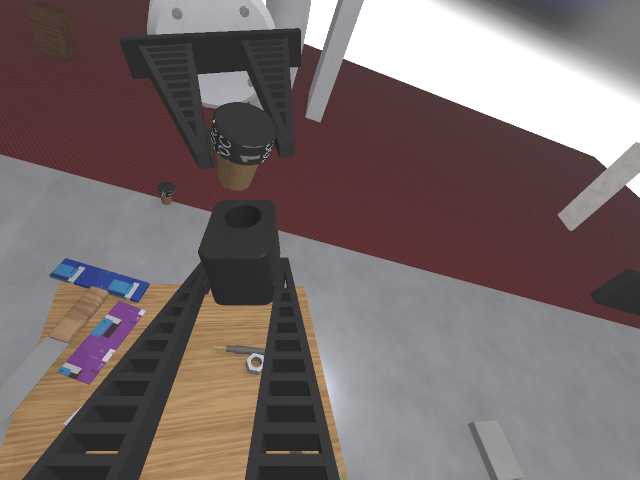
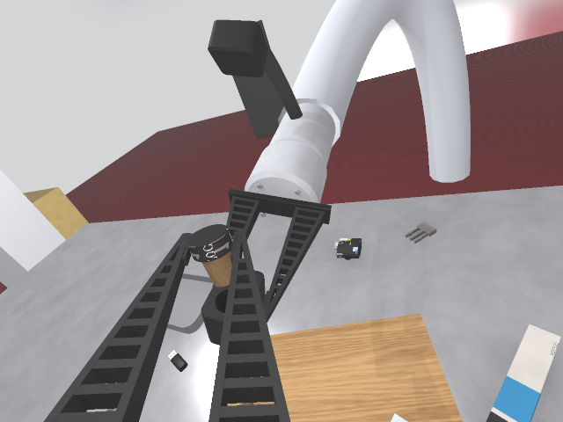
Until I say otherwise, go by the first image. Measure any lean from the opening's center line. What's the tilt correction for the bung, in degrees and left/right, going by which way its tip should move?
15° right
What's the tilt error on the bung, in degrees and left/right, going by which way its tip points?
15° left
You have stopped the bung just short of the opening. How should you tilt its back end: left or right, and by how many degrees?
Left, 15°
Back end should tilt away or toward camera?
away
